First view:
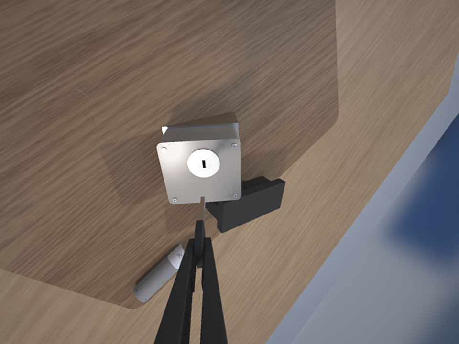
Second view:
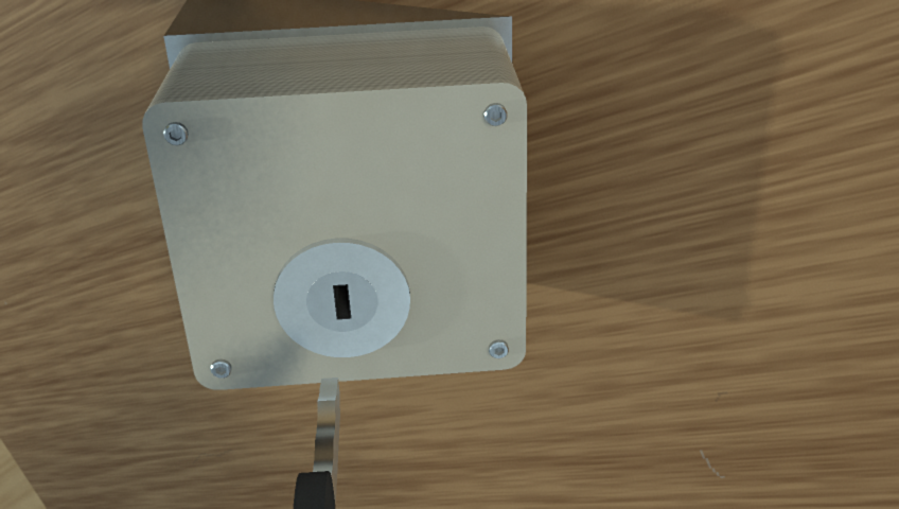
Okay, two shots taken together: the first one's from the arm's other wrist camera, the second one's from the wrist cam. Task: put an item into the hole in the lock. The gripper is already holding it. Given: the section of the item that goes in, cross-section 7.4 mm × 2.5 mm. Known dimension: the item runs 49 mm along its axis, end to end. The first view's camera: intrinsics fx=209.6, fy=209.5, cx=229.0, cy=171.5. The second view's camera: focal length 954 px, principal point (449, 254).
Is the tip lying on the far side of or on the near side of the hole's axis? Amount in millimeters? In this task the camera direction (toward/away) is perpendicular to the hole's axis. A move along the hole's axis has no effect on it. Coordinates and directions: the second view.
near side, 7.6 mm
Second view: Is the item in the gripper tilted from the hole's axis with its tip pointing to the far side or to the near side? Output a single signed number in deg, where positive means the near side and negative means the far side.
-1
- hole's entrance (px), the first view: (203, 163)
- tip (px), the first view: (203, 198)
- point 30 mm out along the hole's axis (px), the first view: (202, 184)
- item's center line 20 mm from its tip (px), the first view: (202, 218)
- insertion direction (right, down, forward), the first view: [-0.07, -0.51, 0.86]
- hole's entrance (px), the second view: (342, 302)
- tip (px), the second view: (330, 383)
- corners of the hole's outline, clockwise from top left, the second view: (332, 285), (347, 284), (351, 318), (336, 319)
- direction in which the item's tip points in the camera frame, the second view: [-0.07, -0.48, 0.88]
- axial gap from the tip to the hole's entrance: 35.2 mm
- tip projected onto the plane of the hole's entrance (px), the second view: (337, 267)
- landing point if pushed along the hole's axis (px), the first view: (204, 172)
